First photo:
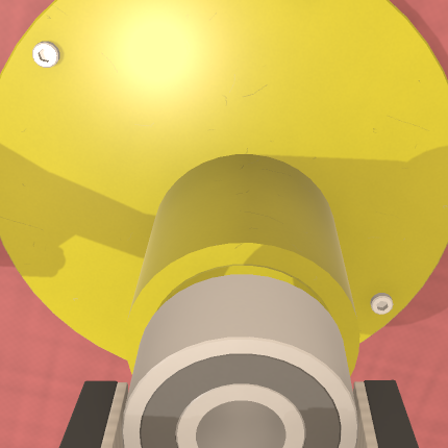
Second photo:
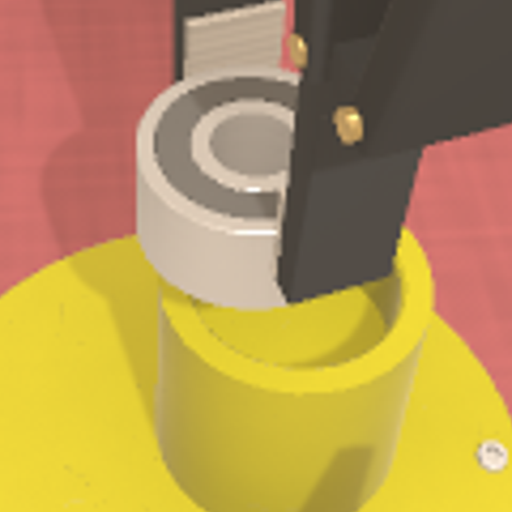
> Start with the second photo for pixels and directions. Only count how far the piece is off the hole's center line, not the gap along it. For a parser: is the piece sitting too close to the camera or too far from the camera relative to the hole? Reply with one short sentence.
It is too close to the camera.

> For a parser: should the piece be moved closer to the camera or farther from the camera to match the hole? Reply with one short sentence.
It should be moved farther from the camera.

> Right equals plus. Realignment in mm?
10.4 mm

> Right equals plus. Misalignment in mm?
-10.4 mm

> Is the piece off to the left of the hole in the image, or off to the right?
It's off to the left.
